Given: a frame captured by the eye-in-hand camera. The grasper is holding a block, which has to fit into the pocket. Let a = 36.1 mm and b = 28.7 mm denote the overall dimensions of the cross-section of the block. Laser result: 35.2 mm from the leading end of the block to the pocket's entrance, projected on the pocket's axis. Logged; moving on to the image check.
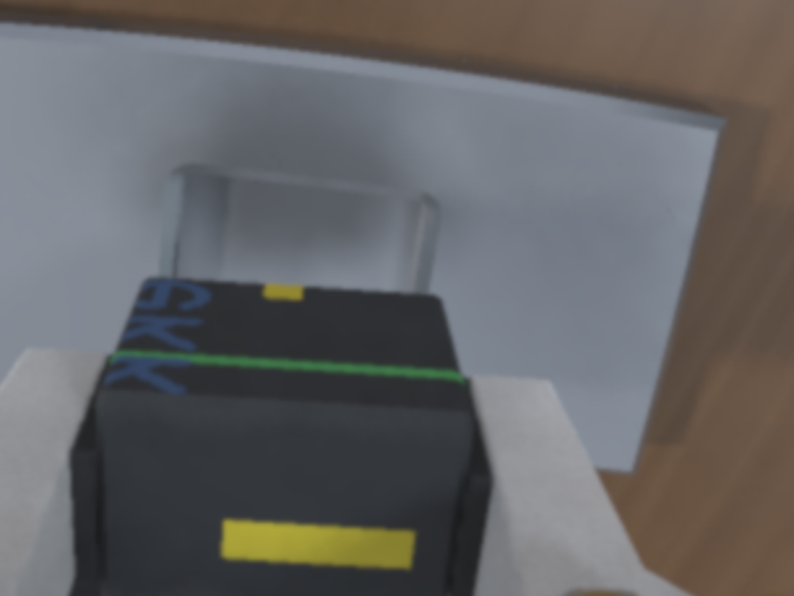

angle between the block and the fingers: 0°
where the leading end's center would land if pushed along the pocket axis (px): x=292, y=289
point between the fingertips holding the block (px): x=284, y=423

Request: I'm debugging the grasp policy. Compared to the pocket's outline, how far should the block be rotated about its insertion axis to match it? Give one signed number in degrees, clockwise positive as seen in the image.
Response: 3°

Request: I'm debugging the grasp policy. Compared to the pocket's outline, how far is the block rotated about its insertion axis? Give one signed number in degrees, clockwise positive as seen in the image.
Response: -3°
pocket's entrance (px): x=293, y=283
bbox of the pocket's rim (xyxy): [164, 174, 430, 385]
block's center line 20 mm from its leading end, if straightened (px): x=281, y=471
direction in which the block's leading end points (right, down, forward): [0.02, -0.44, 0.90]

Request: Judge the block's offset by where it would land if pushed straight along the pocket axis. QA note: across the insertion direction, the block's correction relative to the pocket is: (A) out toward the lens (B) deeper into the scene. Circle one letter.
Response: A

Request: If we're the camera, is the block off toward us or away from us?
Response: away from us
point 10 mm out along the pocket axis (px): x=291, y=307
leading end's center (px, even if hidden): x=286, y=390
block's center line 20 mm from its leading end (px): x=281, y=471

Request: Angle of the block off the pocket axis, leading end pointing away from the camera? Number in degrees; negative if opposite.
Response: 0
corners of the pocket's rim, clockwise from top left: x=179, y=174, x=430, y=205, x=399, y=385, x=164, y=357
